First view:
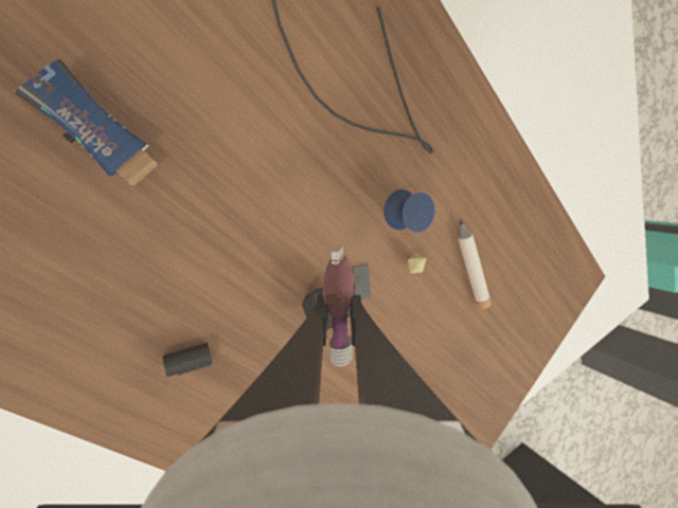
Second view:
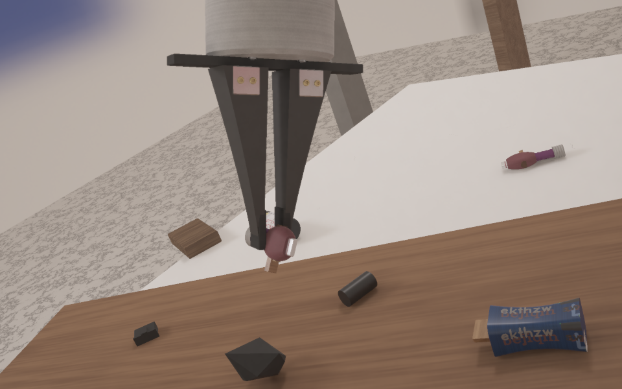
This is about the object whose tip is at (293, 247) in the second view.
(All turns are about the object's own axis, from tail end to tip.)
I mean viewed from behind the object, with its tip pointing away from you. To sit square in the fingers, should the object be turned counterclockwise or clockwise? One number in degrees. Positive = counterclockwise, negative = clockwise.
-16
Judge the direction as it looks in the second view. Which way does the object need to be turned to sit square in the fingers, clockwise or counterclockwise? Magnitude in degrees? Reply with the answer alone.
counterclockwise, 16°
